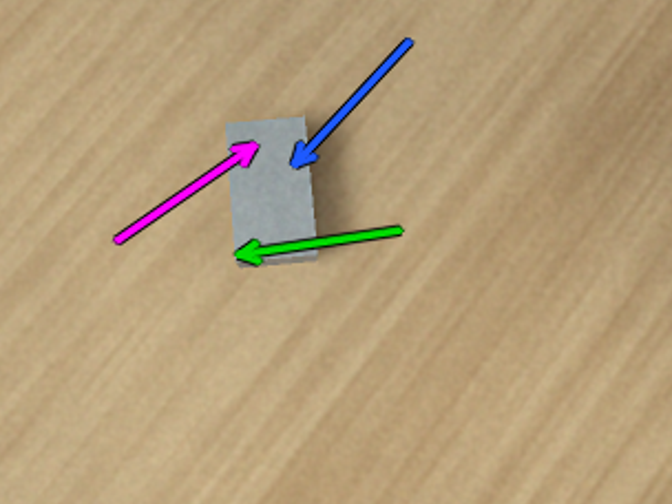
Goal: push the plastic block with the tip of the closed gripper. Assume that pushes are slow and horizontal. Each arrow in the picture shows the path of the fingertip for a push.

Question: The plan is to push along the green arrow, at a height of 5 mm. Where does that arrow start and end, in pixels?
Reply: From (399, 230) to (239, 254)

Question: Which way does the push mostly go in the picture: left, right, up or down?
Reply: left

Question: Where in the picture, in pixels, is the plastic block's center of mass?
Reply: (271, 193)

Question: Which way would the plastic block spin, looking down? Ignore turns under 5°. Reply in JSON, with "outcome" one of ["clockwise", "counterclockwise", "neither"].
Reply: {"outcome": "clockwise"}
